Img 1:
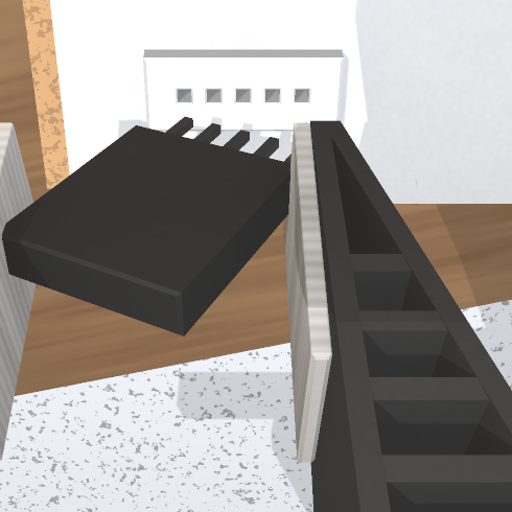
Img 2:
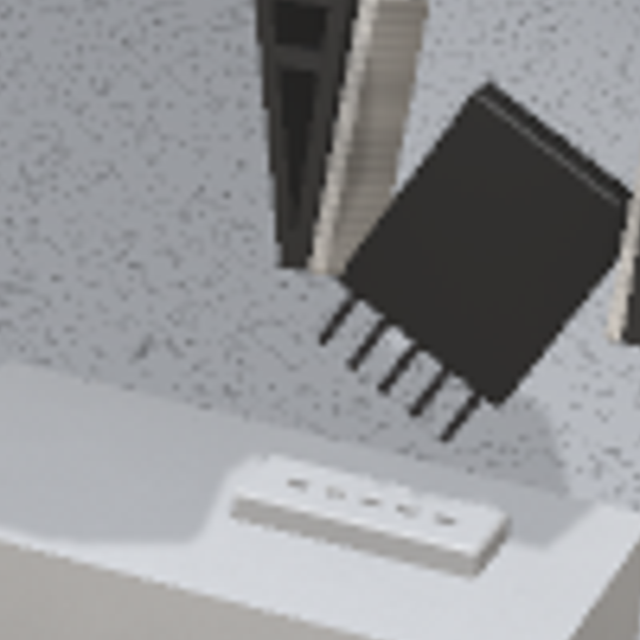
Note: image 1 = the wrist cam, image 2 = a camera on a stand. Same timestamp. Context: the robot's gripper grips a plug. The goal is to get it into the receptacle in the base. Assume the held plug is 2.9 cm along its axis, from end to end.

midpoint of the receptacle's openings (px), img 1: (243, 96)
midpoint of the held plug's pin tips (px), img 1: (245, 135)
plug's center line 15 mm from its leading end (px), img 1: (172, 202)
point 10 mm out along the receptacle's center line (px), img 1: (244, 131)
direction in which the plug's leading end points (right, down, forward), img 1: [0.47, -0.51, 0.72]
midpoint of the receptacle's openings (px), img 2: (371, 500)
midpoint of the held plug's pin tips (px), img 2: (382, 390)
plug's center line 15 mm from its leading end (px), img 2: (475, 268)
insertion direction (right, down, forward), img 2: [-0.05, 0.92, 0.38]
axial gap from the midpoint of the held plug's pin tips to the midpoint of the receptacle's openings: 11.0 mm
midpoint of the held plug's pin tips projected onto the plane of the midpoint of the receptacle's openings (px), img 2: (371, 500)
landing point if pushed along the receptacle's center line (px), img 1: (243, 96)

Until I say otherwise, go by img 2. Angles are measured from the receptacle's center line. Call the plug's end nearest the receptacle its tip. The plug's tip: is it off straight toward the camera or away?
Away, by 5°.

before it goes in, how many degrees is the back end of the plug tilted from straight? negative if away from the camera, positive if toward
+5°

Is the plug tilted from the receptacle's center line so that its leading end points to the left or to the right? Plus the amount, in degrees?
28 degrees left

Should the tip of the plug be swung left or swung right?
It should be swung right.
